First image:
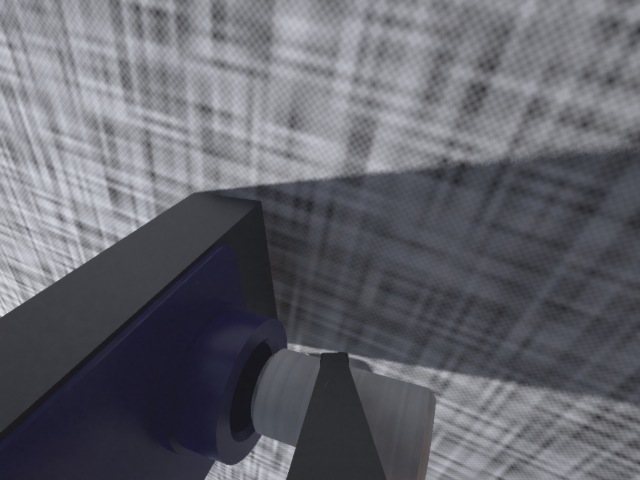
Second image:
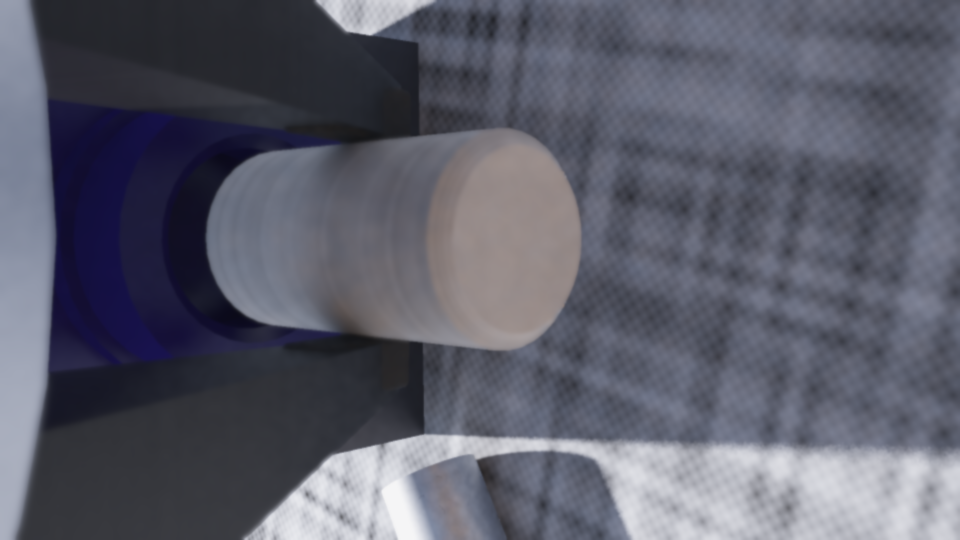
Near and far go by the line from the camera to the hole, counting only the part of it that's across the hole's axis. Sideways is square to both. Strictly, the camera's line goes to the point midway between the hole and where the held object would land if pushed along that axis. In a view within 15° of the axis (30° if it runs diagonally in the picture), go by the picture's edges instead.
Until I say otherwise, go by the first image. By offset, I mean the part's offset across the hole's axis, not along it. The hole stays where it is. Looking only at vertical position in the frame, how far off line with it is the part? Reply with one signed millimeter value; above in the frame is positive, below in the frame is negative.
+1 mm
